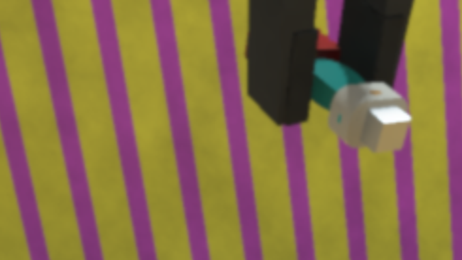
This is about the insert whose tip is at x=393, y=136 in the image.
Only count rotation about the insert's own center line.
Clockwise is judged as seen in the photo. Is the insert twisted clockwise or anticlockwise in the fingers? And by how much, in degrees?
8° clockwise

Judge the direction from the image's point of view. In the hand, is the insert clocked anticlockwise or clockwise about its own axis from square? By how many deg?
8° clockwise

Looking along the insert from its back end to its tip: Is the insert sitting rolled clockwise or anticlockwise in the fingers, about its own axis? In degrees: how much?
8° anticlockwise
